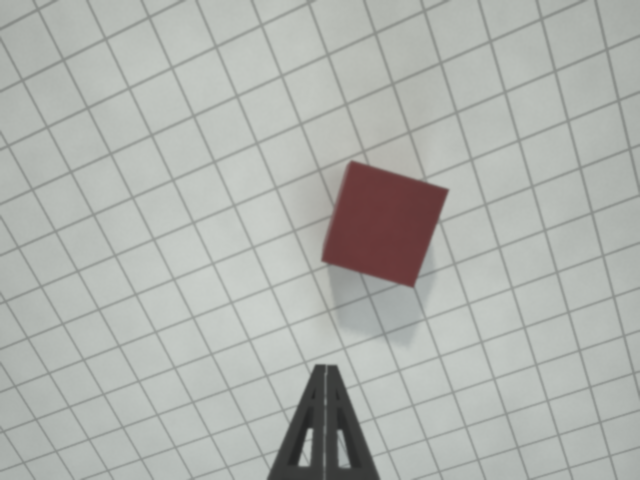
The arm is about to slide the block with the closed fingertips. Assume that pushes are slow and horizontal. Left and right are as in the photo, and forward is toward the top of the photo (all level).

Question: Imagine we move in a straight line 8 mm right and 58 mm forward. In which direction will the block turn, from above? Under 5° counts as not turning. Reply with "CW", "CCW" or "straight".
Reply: CW
